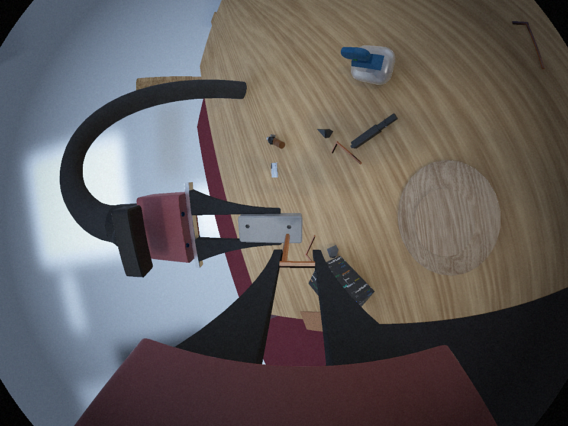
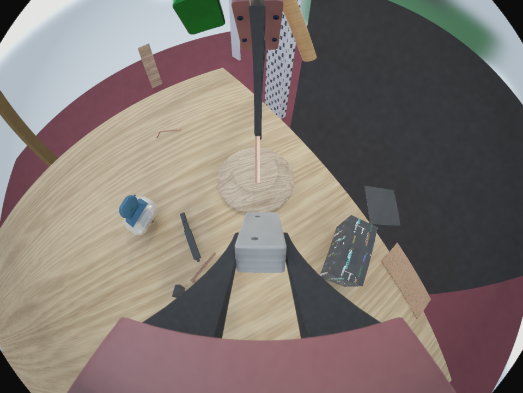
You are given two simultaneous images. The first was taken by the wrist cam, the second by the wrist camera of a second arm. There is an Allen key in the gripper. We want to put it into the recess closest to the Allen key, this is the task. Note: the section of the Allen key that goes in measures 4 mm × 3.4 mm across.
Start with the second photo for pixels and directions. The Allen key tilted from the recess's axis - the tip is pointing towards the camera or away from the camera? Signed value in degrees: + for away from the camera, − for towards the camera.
0
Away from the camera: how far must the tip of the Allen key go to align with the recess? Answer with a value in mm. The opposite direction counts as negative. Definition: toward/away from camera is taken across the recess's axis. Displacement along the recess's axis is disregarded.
0.0
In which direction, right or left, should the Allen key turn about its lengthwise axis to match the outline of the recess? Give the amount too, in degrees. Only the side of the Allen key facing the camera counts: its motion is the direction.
Hard to tell from this view: probably between 23° left and 32° right. I'd look again from closer, or from another side.
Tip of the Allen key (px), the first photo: (287,235)
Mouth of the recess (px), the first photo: (289,227)
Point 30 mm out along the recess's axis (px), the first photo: (287,237)
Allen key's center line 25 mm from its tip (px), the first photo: (285,247)
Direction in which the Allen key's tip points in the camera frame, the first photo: [0.07, -0.21, 0.97]
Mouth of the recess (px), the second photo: (257,216)
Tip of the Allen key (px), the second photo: (257,182)
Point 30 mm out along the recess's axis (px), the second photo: (257,175)
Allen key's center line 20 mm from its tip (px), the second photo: (257,154)
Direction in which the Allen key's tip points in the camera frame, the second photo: [0.00, 0.98, 0.20]
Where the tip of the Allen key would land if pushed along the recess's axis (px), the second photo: (257,216)
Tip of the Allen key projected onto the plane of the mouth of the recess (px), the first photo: (289,227)
